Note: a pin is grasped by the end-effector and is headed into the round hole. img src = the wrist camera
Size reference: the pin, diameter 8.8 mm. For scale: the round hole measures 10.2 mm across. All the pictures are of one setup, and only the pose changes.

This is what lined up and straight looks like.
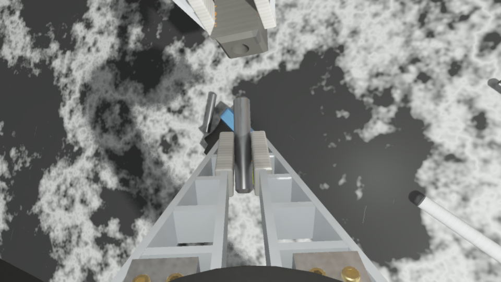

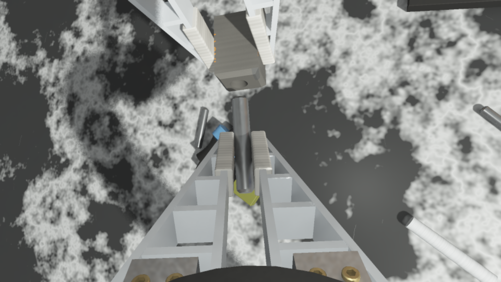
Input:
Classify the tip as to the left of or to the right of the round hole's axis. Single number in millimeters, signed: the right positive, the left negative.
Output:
0
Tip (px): [239, 98]
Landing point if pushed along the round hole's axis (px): [239, 78]

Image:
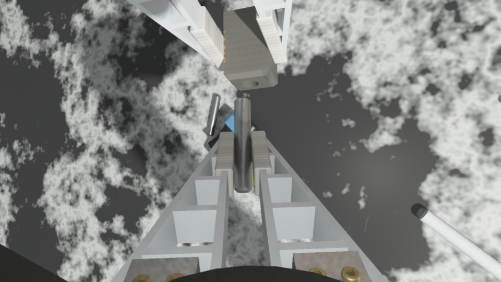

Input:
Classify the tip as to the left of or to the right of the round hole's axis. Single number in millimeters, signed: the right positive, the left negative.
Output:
-4
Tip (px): [242, 99]
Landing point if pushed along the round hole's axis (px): [242, 84]
